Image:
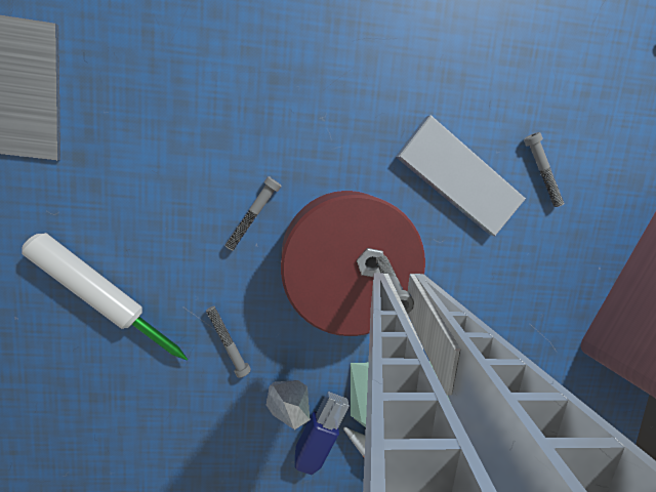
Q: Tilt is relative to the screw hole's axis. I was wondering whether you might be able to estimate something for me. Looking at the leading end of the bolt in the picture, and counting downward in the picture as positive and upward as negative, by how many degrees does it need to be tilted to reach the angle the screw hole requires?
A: +9°
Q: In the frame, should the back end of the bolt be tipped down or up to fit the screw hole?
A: up
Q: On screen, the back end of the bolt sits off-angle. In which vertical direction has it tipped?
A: Down
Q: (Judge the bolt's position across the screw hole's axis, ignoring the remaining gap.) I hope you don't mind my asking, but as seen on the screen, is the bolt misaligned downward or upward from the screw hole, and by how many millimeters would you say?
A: Upward, 2.5 mm
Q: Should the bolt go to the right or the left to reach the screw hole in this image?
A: The left
